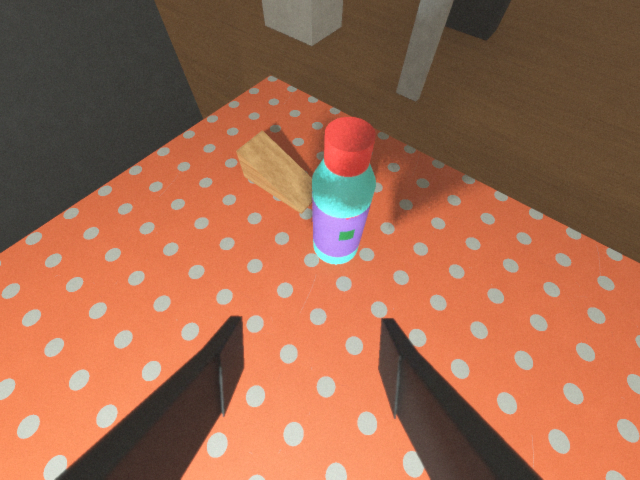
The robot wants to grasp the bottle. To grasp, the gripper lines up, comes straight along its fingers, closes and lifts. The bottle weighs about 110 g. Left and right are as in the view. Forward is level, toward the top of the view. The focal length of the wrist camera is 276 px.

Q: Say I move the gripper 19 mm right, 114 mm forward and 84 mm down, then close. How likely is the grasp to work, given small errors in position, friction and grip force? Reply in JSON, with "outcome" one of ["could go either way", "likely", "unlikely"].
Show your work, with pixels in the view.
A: Open fingertips: (305, 218) and (367, 219)
Their height above the table: 33 mm
Way in: clear.
The fingers overlap it by 56 mm from their tips.
Width at the pads: 42 mm
Once gripped, the pads press on it head-on.
Weight: about 110 g
Center of mass: (340, 209)
The pads can hold that.
Answer: {"outcome": "likely"}

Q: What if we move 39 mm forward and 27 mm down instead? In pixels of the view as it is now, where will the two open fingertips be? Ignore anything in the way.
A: (264, 275) and (362, 276)

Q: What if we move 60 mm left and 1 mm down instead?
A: (91, 342) and (227, 343)

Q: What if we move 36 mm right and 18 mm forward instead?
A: (333, 298) and (458, 300)

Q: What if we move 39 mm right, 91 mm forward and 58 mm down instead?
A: (330, 225) and (403, 226)

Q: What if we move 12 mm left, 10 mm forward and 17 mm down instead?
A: (230, 326) and (345, 327)

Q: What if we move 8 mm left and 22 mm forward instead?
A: (231, 288) and (355, 290)

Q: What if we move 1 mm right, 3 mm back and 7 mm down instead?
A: (248, 352) and (378, 354)

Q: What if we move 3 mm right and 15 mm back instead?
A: (244, 385) and (390, 387)
